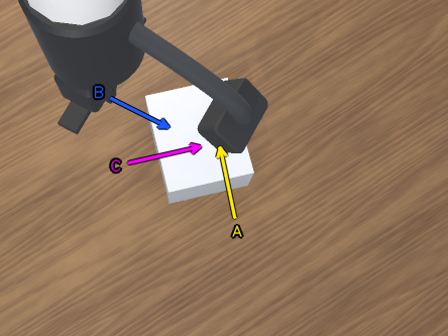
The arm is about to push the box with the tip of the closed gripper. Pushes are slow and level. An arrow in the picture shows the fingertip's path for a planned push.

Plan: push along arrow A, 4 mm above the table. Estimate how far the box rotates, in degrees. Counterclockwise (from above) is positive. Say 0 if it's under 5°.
36
